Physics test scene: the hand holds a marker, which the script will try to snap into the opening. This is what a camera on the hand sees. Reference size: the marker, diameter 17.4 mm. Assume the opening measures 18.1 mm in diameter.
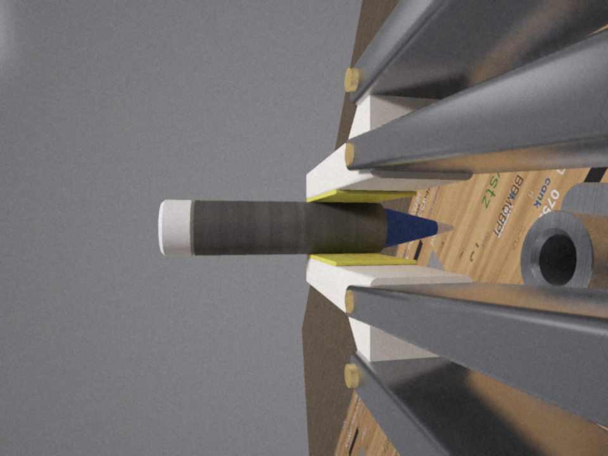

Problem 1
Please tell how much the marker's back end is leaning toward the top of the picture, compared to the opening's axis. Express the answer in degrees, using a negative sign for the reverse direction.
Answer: -5.2
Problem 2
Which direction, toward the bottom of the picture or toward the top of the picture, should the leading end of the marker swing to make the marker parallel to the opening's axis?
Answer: Down
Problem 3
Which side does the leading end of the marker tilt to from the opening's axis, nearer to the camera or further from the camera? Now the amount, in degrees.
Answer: Further, 4.9°
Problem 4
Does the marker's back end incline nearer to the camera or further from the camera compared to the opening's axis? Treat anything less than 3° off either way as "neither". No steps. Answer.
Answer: Nearer
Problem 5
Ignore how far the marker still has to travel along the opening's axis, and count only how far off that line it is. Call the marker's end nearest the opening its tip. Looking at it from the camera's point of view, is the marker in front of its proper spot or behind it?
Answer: behind
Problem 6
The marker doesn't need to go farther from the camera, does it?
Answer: No, it doesn't.
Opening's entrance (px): x=551, y=259
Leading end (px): x=452, y=228
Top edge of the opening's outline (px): x=554, y=233
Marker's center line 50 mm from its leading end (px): x=314, y=228
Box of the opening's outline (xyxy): [534, 233, 571, 285]
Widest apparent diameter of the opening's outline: 52 px
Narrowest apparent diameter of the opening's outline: 38 px
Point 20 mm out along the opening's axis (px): x=497, y=254
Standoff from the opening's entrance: 34 mm
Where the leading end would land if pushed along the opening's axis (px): x=540, y=236
